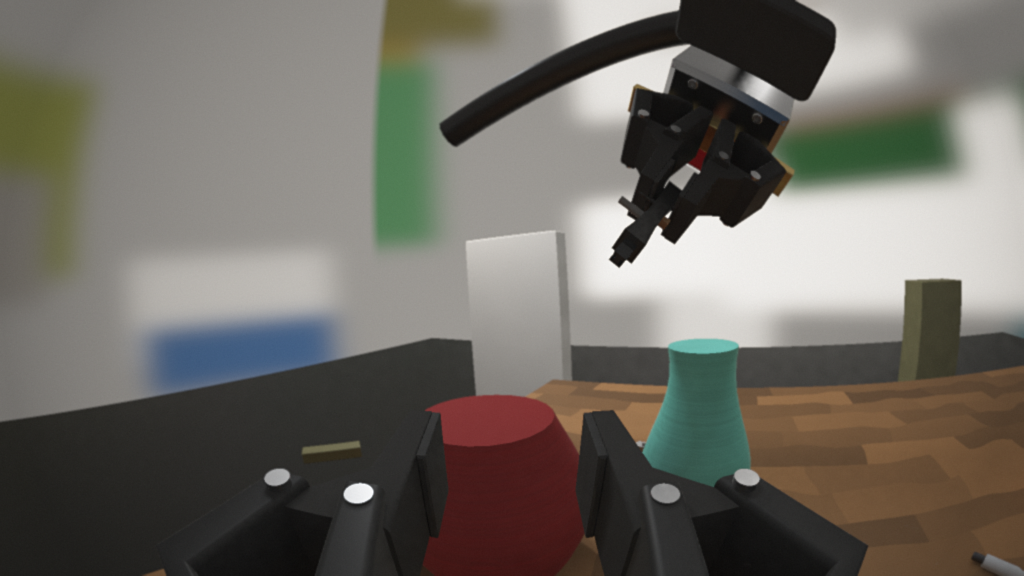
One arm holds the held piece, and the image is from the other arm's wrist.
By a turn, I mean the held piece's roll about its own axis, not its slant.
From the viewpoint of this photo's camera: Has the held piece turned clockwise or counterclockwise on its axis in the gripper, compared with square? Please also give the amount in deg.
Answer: Clockwise, 8 deg
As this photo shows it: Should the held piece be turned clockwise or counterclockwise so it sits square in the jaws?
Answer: Counterclockwise
